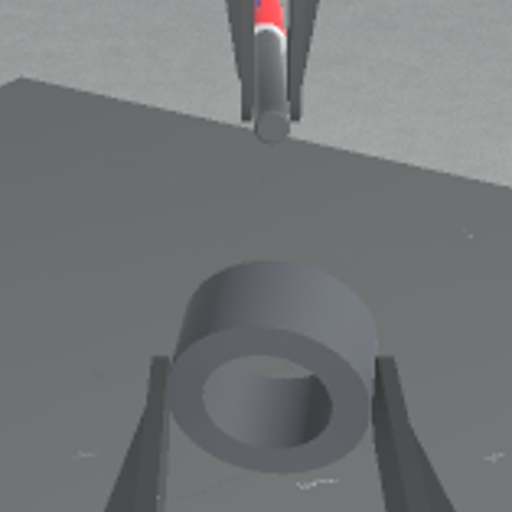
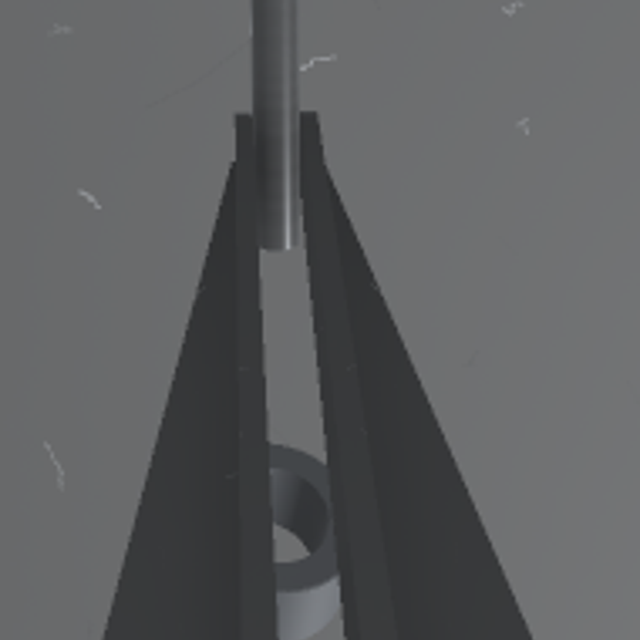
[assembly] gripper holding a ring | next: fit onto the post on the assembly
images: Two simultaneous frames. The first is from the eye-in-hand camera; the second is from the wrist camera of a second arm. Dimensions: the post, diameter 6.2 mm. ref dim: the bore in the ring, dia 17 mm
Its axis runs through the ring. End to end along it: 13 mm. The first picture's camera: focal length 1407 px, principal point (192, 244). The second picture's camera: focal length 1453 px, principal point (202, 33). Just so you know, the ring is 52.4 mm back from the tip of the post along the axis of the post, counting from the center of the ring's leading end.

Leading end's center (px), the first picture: (279, 334)
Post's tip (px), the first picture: (272, 128)
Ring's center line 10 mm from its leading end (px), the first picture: (270, 385)
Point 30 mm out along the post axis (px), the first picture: (278, 199)
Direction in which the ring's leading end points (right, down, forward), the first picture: [0.17, -0.62, 0.76]
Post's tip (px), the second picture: (276, 242)
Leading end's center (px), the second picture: (273, 513)
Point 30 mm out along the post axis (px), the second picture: (278, 433)
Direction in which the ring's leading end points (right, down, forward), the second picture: [0.12, -0.81, -0.57]
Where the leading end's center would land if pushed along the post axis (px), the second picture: (270, 205)
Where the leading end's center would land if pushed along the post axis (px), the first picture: (269, 186)
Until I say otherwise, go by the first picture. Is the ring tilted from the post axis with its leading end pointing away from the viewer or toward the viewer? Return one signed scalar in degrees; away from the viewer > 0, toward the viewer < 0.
-13
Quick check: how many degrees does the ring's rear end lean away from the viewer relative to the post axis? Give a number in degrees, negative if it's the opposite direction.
+13
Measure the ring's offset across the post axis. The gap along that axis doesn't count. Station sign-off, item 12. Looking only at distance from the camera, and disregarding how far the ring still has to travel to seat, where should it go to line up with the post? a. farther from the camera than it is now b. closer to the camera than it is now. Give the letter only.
b
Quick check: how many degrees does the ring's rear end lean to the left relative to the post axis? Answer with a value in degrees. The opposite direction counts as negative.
+10
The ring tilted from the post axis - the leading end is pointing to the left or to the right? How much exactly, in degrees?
10° right
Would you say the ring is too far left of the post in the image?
Yes
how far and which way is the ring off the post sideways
1.3 mm left
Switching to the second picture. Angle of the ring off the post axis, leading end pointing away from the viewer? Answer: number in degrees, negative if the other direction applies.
-14
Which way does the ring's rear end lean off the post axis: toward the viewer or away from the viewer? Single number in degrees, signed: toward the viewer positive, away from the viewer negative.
-14
